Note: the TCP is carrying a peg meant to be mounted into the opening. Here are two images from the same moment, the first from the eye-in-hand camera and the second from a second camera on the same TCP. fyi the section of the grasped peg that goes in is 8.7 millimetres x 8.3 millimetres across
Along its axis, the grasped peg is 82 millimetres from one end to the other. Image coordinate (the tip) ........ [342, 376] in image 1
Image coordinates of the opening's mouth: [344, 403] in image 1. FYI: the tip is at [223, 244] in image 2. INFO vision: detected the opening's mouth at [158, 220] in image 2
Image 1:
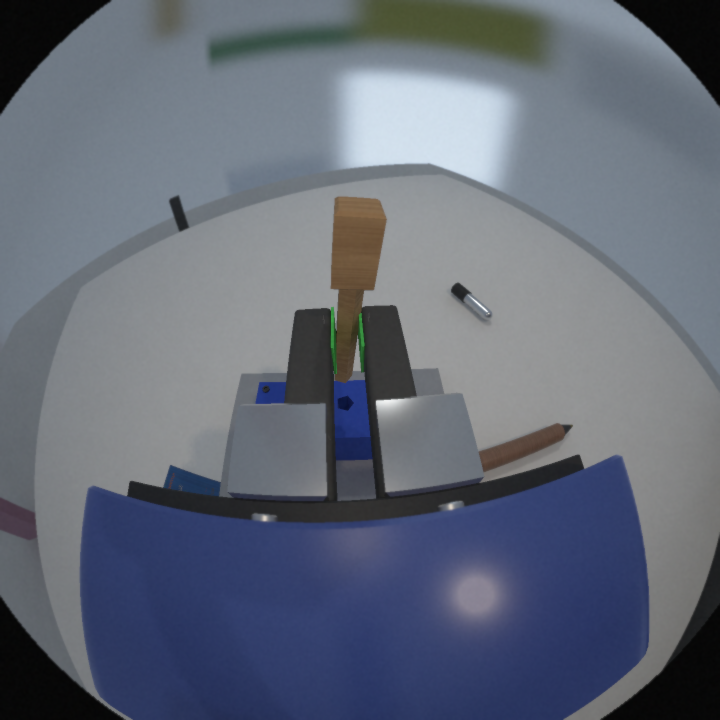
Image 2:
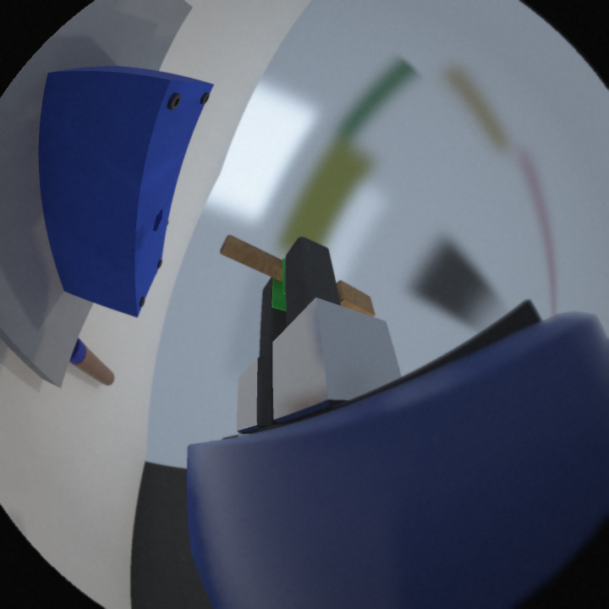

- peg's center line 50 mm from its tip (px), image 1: [349, 294]
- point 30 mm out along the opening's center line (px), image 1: [342, 372]
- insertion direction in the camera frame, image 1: [-0.01, 0.62, 0.78]
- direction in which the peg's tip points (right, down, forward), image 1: [-0.11, 0.60, 0.80]
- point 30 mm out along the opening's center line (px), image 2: [226, 243]
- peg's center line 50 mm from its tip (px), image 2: [321, 290]
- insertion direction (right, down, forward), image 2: [-0.85, -0.27, -0.45]
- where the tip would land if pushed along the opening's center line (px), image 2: [157, 222]
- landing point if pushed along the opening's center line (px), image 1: [345, 404]

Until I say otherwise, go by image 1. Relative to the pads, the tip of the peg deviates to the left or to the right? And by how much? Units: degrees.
left, 5.4°

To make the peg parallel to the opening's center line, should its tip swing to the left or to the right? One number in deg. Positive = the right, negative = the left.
5.4

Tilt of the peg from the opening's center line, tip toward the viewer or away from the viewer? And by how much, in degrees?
away, 2.1°

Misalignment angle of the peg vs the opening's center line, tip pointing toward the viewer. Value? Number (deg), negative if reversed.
-2.1

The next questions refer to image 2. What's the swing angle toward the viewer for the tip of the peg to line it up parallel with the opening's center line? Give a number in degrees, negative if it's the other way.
-2.0

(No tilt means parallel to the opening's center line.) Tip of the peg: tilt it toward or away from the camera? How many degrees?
Away, 2.0°
